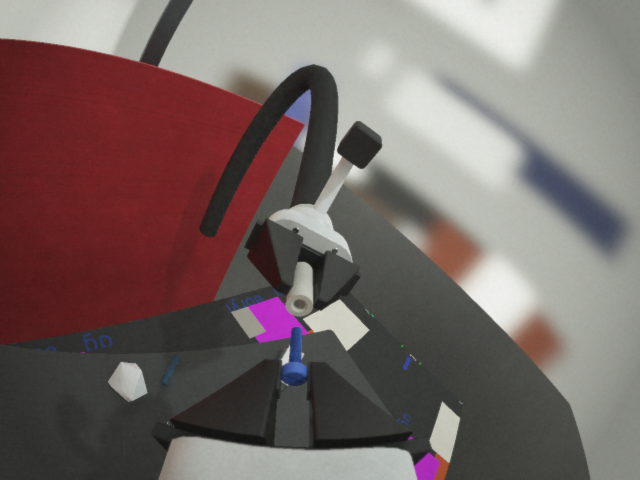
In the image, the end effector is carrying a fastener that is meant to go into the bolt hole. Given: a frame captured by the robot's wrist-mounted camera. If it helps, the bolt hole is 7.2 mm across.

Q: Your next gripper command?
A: It's lined up and straight, so guide it straight in.
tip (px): (296, 330)
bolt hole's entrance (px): (299, 305)
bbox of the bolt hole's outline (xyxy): [293, 301, 305, 310]
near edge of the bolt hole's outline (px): (299, 301)
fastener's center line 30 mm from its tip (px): (294, 374)
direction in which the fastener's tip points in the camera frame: [-0.02, -0.35, 0.94]
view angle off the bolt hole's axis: 37°

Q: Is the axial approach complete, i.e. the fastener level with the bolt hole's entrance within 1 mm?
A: no
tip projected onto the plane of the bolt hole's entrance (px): (298, 306)
